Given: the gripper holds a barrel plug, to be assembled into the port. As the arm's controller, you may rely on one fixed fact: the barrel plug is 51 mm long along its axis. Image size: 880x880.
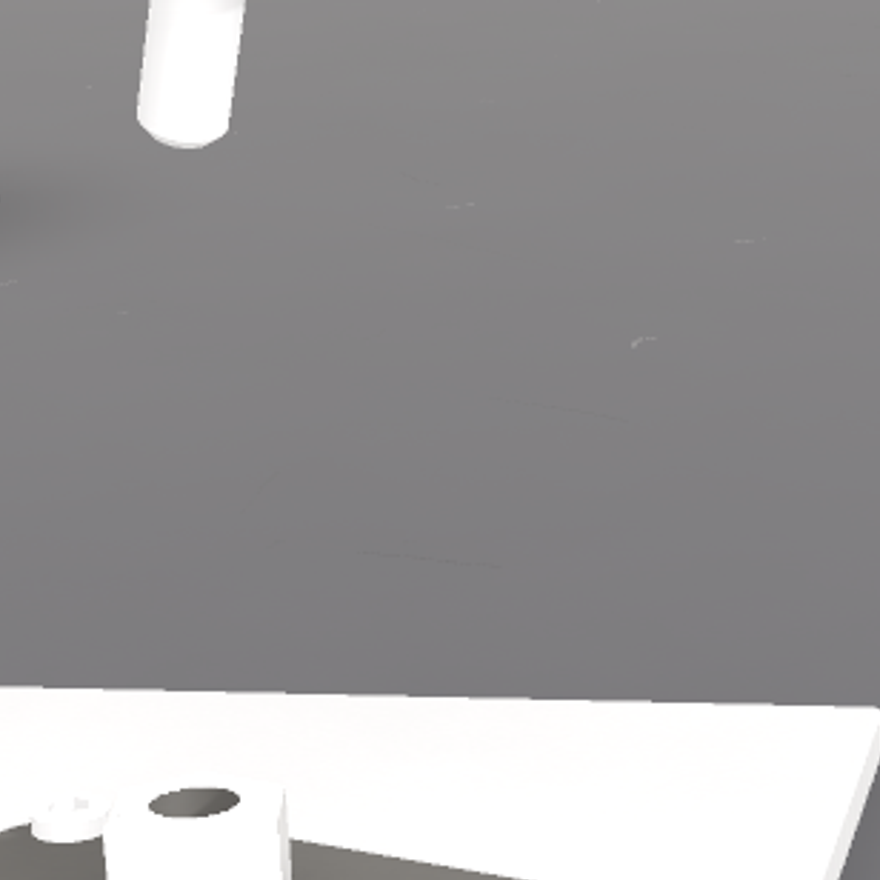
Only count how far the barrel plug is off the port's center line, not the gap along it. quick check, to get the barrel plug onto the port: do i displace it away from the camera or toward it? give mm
away from the camera, 2.7 mm

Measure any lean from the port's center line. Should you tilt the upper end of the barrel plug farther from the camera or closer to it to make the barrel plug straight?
farther

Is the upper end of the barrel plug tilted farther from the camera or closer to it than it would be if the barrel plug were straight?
closer

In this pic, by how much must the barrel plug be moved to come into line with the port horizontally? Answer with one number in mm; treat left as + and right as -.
+2.7 mm

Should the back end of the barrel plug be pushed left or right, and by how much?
Left, 10.7°

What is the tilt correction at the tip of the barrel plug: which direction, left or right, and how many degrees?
Right, 10.7°

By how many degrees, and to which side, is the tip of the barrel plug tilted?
10.7° to the left
